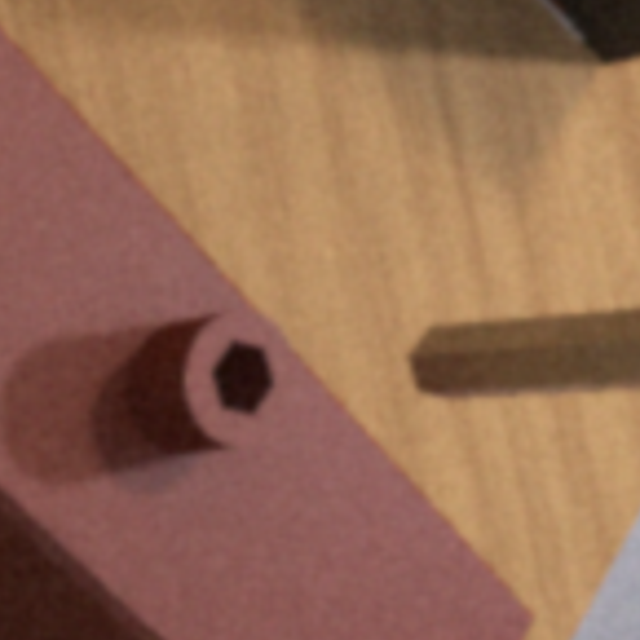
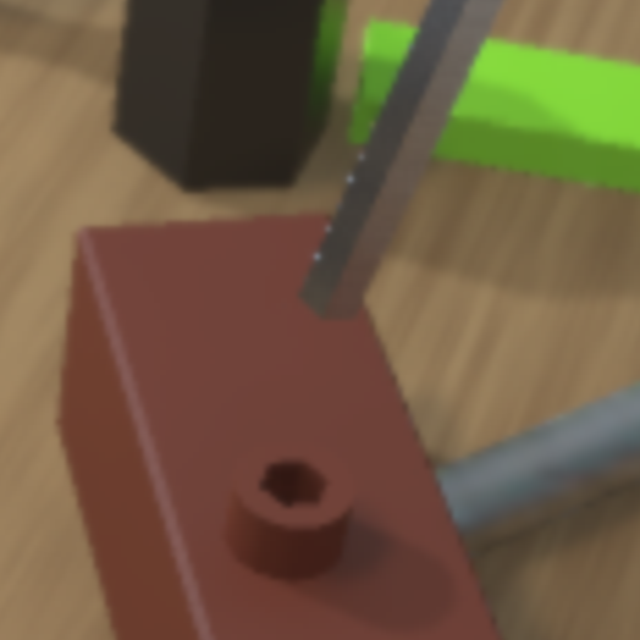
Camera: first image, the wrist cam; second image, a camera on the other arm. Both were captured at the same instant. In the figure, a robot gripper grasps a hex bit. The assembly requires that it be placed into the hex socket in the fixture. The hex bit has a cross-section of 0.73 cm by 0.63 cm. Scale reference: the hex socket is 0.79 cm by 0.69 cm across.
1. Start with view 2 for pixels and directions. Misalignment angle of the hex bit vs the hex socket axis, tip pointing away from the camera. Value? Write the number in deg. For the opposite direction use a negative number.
1
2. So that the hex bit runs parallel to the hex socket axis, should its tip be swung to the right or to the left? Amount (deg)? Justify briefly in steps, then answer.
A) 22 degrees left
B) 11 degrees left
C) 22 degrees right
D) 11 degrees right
Tip at (328, 301)
30 mm back along its center line: (428, 83)
If it were straight, that would be at (373, 65)
The difference has a component of 57.7 px to the right
At about 10.45 px/mm, that's 57.7 / 10.45 = 5.5 mm
Its back end leans asin(5.5 / 30) = 11° that way, so its tip points to the left
Final answer: D
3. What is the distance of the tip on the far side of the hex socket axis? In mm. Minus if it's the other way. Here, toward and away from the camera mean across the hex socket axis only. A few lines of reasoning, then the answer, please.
View 2: tip at (328, 301), hex socket at (294, 483)
View 1: tip at (436, 362), hex socket at (243, 377)
Let g be the gap along the axis, d the offset away from view 2's camera, and s the offset to the right in view 2
s ≈ 0.0 mm
In view 2 it looks 19.2 mm out along the axis: 0.72 g + 0.69 d = 19.2
In view 1 it looks 1.4 mm across the axis (down is positive): 0.94 d + 0.35 s = 1.4
Solving: g = 25.2 mm, d = 1.5 mm
Final answer: 1.5
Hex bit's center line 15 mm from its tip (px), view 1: (537, 355)
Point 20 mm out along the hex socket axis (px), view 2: (319, 347)
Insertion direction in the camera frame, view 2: [-0.10, 0.74, 0.67]
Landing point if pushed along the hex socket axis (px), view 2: (296, 473)
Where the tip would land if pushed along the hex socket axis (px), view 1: (248, 391)
